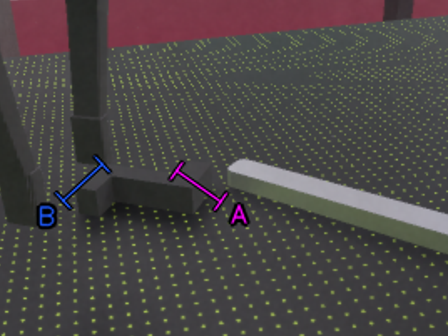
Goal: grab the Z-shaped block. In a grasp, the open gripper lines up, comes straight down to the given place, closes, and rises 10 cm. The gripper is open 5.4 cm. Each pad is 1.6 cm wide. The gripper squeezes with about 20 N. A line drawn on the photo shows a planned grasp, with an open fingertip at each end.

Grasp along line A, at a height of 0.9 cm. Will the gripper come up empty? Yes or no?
No
